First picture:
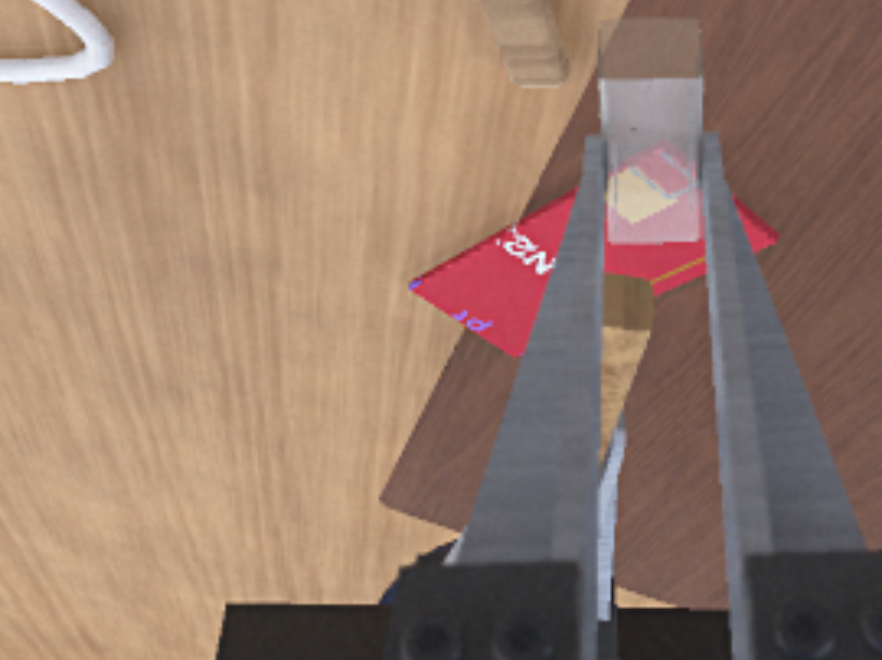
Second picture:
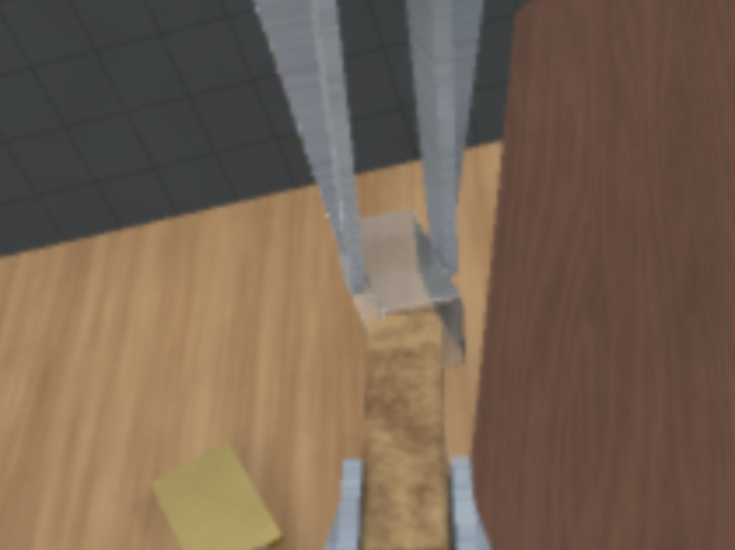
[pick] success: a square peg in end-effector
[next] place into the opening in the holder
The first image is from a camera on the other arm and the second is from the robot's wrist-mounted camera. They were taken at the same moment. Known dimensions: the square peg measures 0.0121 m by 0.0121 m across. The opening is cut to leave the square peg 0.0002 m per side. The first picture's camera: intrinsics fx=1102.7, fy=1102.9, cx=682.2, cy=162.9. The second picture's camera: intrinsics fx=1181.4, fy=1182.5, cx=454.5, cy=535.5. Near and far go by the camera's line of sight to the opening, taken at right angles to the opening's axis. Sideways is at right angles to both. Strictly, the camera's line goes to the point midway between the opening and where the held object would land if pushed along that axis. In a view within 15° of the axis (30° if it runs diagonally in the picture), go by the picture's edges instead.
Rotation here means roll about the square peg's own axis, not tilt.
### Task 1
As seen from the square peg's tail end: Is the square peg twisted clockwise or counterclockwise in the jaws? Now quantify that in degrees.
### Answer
5 degrees counterclockwise
